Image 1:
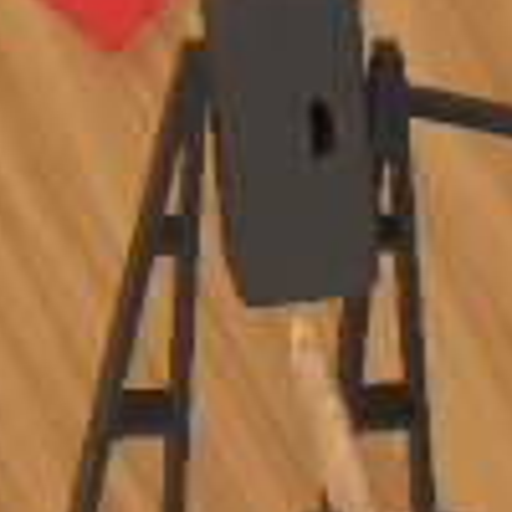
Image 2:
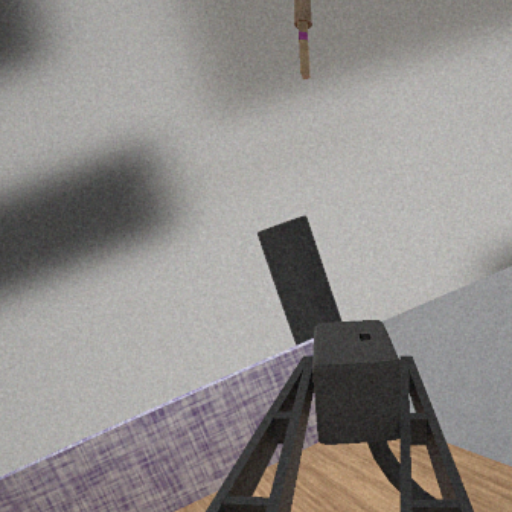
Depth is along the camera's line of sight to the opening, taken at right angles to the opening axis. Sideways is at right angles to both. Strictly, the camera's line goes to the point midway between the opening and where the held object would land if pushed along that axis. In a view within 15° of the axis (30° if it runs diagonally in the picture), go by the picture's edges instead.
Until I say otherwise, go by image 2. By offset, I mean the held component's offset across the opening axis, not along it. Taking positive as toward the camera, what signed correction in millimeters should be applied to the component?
-5.6 mm

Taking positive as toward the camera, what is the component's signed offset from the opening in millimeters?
+5.6 mm

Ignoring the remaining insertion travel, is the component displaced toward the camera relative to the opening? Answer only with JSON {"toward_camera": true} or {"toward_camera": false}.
{"toward_camera": true}

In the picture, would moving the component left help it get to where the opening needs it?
No
